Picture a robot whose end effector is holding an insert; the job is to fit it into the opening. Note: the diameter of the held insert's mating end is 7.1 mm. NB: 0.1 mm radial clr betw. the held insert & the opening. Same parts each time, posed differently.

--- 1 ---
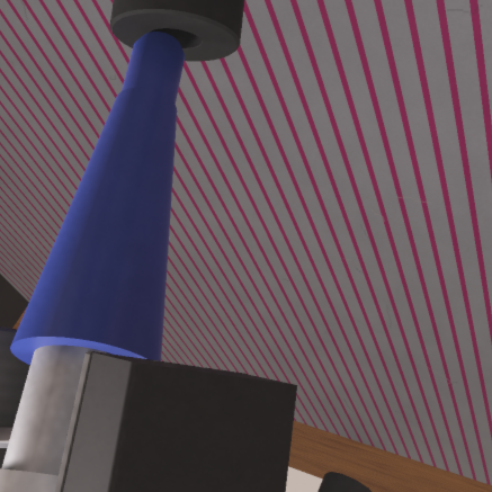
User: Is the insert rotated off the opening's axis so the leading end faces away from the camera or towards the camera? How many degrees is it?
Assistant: Away, 20°
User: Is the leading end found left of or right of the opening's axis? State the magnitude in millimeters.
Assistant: Left, 2 mm
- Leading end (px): (160, 46)

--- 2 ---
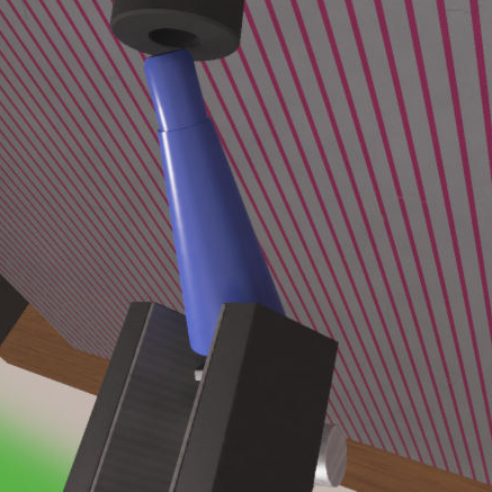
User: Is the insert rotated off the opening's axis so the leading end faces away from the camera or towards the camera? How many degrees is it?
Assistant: Towards, 22°
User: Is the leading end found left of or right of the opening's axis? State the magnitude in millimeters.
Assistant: Left, 1 mm
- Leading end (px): (165, 53)

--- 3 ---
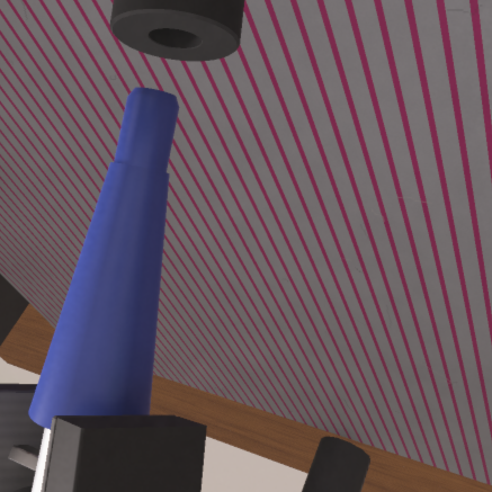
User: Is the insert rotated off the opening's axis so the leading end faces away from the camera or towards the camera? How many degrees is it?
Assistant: Towards, 7°
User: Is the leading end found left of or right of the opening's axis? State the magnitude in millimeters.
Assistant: Left, 2 mm
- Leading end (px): (155, 92)

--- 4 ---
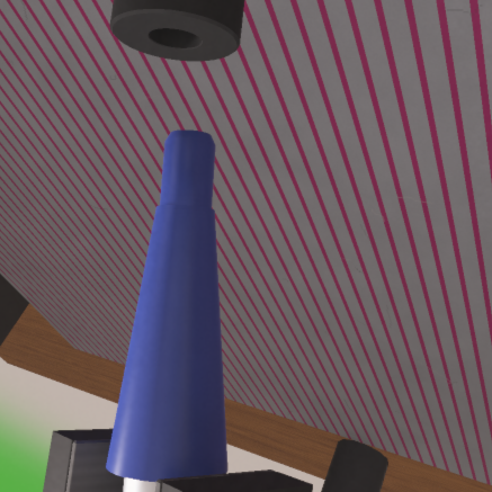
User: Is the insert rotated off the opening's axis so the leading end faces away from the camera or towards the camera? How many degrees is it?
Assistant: 0°
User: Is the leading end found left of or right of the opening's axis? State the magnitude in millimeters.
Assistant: Right, 4 mm
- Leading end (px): (190, 134)

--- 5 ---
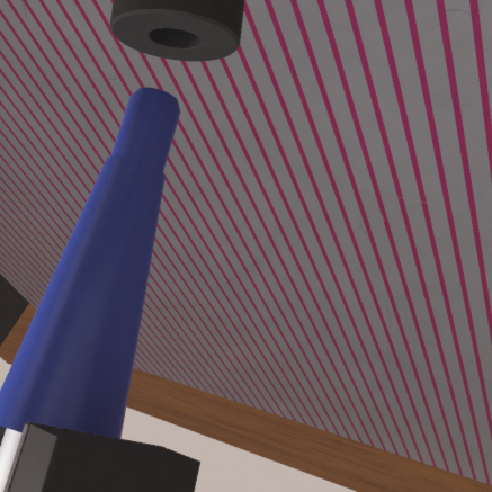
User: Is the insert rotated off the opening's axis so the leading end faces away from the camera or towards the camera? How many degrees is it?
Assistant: Away, 5°
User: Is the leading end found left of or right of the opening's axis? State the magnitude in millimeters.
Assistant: Left, 1 mm
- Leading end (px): (157, 97)

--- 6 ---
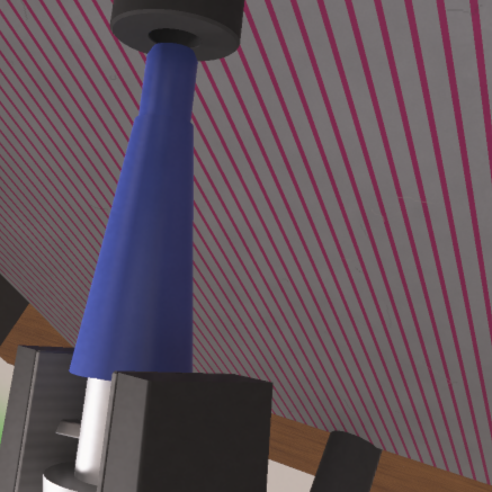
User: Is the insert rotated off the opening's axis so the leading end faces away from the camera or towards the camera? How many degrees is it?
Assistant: 0°
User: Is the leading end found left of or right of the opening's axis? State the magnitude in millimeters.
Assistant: 0 mm
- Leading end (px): (173, 50)

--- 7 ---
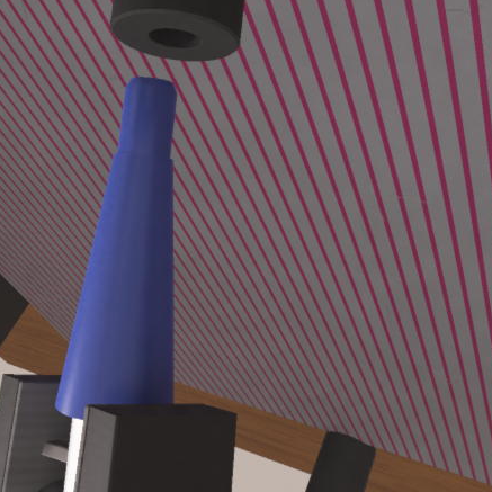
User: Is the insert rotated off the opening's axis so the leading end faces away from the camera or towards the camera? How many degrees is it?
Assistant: Towards, 7°
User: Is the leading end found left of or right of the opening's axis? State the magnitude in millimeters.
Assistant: Left, 2 mm
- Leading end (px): (152, 81)

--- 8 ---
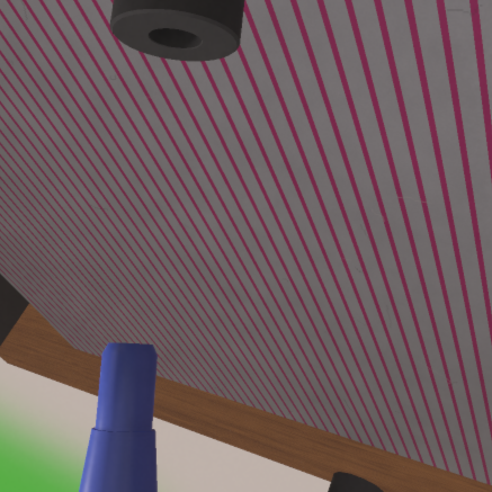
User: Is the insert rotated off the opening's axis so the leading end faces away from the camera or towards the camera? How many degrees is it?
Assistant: Away, 5°
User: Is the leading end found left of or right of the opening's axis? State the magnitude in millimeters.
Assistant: Left, 1 mm
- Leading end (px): (130, 343)
